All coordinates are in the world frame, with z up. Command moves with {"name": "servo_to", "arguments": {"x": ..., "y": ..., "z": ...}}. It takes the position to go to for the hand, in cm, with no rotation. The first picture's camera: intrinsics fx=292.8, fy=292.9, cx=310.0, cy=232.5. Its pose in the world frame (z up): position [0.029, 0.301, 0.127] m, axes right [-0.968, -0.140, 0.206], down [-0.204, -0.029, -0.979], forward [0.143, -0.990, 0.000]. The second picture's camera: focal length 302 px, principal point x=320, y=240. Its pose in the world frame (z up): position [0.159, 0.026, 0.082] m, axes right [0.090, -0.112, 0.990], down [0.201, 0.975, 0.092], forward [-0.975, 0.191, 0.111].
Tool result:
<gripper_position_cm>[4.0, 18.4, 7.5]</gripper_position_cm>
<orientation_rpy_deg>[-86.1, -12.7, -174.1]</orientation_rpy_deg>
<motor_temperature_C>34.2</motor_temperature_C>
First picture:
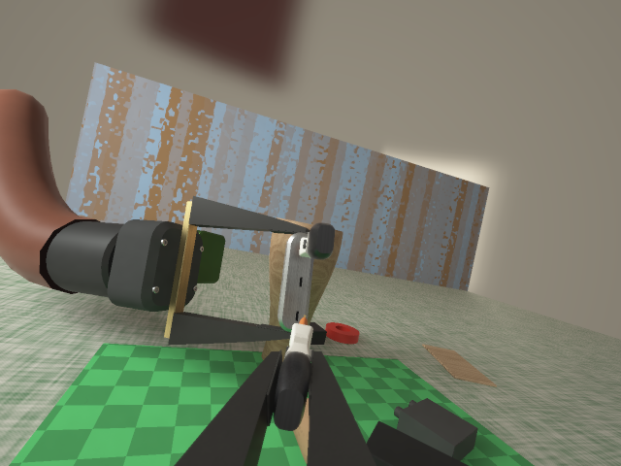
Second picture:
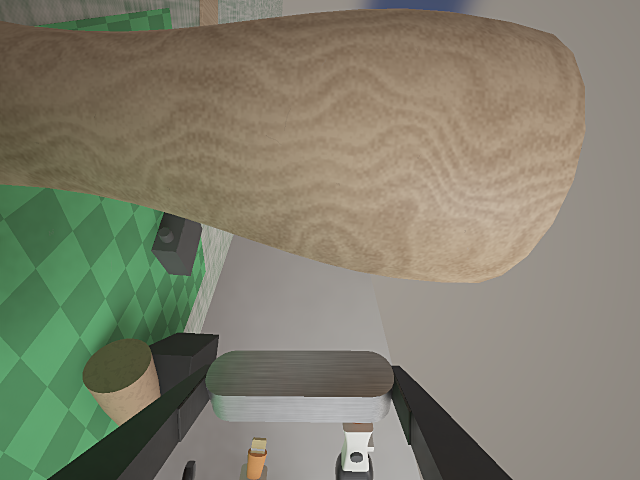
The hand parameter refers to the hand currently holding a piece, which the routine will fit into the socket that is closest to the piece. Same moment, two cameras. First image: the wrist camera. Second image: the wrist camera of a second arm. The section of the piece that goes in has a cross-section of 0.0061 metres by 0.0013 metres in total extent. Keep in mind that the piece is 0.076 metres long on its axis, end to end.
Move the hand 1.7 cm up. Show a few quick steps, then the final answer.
Now at [4.0, 18.4, 7.5]
Move by [0.0, 0.0, 1.7]
x: 4.0 + 0.0 = 4.0
y: 18.4 + 0.0 = 18.4
z: 7.5 + 1.7 = 9.2
Final answer: {"name": "servo_to", "arguments": {"x": 4.0, "y": 18.4, "z": 9.2}}
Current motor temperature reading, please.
34.2 C
